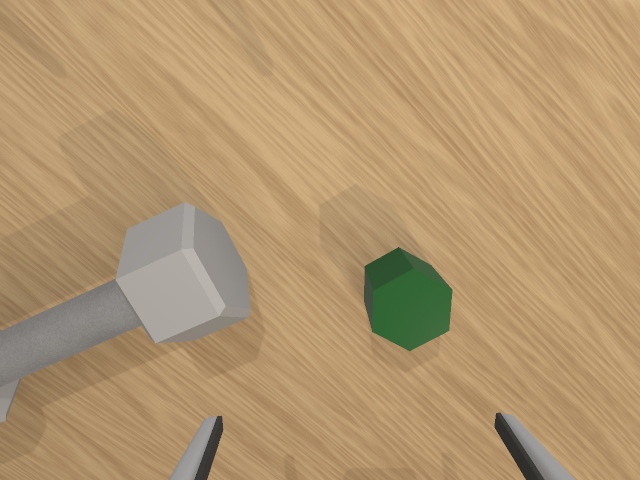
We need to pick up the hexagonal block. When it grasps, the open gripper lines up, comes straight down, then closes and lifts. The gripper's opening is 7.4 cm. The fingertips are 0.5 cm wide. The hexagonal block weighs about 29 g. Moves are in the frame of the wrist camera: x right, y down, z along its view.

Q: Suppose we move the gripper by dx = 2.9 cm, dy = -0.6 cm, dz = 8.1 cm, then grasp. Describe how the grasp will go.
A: A finger catches its edge, and pushes it aside.

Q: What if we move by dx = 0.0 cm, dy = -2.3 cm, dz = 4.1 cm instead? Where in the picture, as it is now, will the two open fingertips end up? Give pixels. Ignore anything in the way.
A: (249, 308) and (444, 306)

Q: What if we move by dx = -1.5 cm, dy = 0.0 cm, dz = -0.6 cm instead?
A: (157, 433) and (445, 430)
